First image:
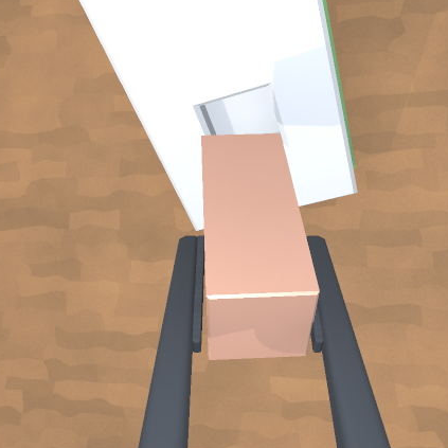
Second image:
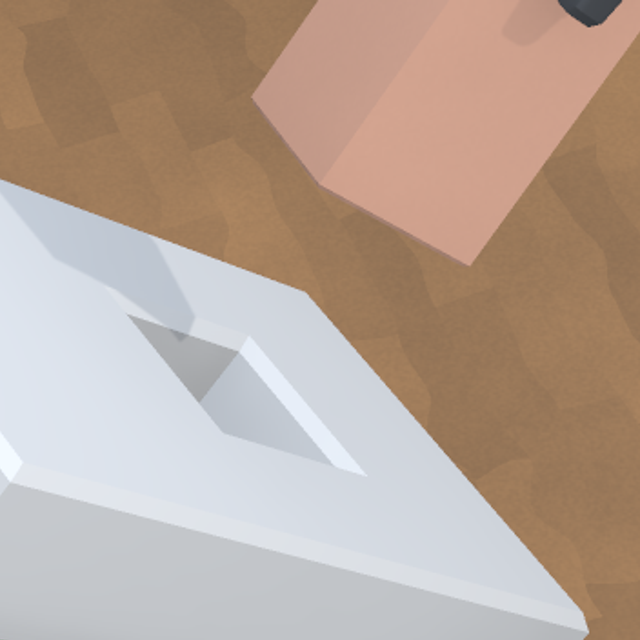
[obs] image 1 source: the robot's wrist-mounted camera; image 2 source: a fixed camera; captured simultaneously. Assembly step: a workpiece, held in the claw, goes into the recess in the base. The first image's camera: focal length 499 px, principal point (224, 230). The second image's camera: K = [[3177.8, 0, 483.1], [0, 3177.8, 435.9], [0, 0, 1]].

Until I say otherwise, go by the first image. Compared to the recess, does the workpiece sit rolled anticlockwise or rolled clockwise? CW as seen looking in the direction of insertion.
clockwise
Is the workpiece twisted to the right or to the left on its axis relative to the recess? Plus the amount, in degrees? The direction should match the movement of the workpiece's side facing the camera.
right, 18 deg
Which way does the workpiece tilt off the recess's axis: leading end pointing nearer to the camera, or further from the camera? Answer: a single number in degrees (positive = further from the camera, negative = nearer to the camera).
1
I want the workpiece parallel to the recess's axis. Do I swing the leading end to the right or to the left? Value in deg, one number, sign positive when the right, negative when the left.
3
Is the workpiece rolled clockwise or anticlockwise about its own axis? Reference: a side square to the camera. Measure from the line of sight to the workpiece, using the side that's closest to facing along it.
clockwise
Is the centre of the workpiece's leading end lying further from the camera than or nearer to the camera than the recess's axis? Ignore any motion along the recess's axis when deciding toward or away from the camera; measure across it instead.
nearer
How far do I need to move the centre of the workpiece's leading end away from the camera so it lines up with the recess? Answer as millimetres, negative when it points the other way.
5.2
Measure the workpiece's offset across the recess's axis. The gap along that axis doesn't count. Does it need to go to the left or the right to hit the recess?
right
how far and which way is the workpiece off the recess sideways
1.6 mm left
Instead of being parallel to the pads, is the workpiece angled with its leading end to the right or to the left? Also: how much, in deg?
left, 3 deg
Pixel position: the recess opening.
(242, 128)
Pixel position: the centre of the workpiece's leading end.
(239, 165)
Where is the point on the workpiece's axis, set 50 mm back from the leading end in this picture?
(254, 282)
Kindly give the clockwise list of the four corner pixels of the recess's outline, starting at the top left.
(199, 108), (267, 88), (284, 146), (221, 163)
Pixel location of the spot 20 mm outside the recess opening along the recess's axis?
(244, 159)
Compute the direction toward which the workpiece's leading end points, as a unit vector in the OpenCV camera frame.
[-0.05, -0.68, 0.73]
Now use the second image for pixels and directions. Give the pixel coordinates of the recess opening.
(236, 381)
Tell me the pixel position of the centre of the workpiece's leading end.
(357, 184)
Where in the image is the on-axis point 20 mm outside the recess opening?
(331, 260)
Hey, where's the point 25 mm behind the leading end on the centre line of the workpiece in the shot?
(474, 18)
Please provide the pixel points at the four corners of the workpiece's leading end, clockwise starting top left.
(253, 104), (392, 182), (461, 266), (318, 188)
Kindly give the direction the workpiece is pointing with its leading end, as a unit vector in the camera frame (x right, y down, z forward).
[-0.58, 0.78, 0.22]
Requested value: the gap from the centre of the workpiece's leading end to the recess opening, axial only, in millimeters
30.6 mm
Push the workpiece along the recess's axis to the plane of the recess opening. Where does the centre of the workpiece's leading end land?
(210, 373)
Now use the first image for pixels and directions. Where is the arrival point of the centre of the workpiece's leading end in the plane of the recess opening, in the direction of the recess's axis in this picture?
(238, 116)
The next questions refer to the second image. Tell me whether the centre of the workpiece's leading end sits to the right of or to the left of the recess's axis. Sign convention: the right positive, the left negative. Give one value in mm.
-3.2
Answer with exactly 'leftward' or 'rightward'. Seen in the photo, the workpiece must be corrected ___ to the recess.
rightward
